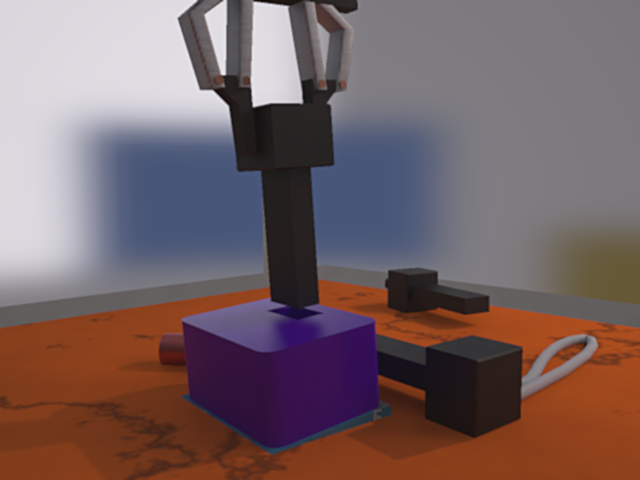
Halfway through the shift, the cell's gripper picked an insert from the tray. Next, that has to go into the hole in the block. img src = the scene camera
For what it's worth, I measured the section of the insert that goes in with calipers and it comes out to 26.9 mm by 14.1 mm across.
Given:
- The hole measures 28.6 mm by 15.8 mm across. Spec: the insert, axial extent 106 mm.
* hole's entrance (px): [294, 311]
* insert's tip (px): [294, 302]
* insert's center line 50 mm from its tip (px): [288, 212]
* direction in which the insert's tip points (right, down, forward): [0.06, 0.99, 0.14]
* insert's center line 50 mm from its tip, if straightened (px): [288, 212]
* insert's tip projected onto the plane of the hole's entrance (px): [295, 312]
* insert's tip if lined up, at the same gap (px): [294, 302]
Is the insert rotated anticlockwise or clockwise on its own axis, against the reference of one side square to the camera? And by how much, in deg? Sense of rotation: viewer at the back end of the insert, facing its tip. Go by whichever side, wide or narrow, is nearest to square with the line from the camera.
anticlockwise, 35°
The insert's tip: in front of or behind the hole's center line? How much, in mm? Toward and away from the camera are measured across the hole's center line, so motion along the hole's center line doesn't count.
Can't tell exactly from this view: probably between 4.0 mm in front and 6.0 mm behind. A closer look or another angle would help.
